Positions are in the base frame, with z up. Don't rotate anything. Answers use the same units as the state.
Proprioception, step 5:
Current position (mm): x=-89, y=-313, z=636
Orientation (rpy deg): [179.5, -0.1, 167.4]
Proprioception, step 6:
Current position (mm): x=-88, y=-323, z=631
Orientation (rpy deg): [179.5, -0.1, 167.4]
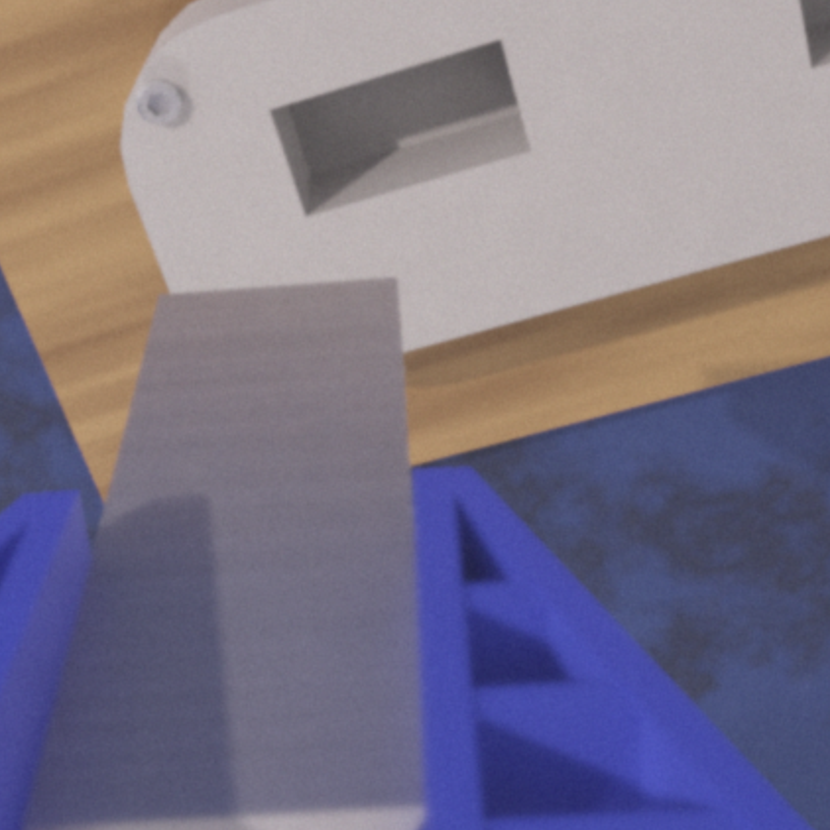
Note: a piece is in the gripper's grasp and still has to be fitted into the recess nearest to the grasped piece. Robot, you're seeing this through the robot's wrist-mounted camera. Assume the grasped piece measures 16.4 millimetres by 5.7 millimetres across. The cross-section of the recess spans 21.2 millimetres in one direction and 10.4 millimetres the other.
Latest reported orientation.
[179.5, -0.1, 167.4]
